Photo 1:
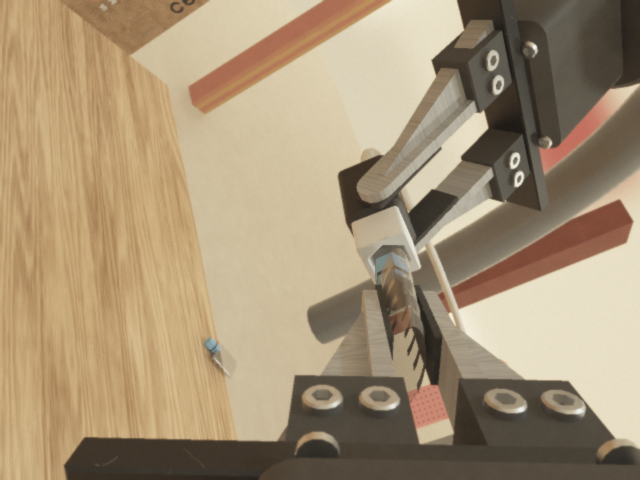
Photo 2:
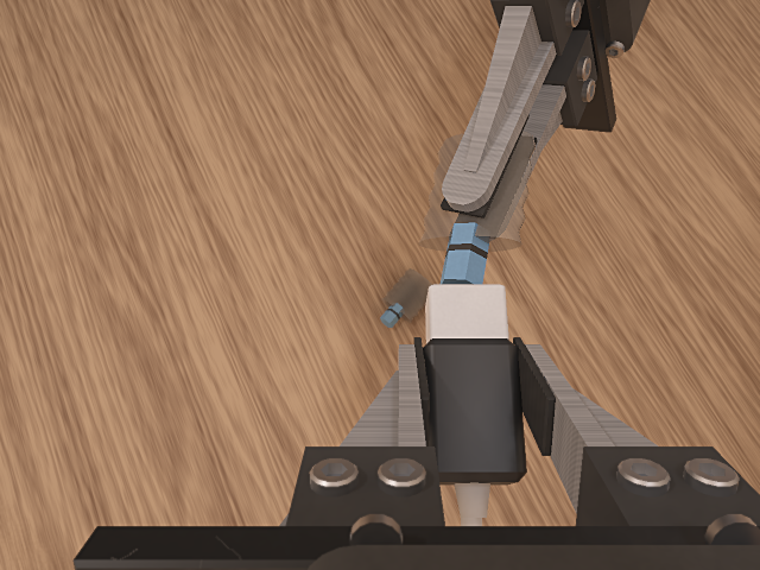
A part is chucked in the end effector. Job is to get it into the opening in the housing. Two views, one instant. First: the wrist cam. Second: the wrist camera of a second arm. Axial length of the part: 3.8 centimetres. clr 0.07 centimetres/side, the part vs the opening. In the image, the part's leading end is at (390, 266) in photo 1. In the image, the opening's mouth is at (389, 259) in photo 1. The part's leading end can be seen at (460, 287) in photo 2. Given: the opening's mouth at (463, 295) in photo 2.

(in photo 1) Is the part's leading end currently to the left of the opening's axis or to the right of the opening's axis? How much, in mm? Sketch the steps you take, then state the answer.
Tip at (390, 266), opening at (389, 259)
Gap along the axis ≈ 2.0 mm
Pushed straight in, it lands at (389, 261)
Its miss has a component of 0.6 px to the left
Scale that way ≈ 3.71 px/mm
Offset = 0.6 / 3.71 = 0.2 mm
=> left, 0.2 mm

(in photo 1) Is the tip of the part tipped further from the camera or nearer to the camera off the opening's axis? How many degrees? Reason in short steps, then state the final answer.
If it were straight, the part would be seen about 45° from end-on
It's seen about 33° from end-on
Its rear end leans 45 - 33 = 12° nearer to the camera, so its tip points further from the camera
=> further, 12°

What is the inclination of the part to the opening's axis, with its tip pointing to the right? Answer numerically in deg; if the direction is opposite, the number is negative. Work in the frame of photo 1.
3
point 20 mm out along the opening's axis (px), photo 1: (404, 315)
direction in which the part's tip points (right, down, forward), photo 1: [0.02, -0.50, 0.87]
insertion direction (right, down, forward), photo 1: [-0.08, -0.64, 0.76]
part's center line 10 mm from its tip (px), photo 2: (467, 245)
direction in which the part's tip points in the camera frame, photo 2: [-0.21, 0.91, -0.36]
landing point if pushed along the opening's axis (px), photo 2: (460, 296)
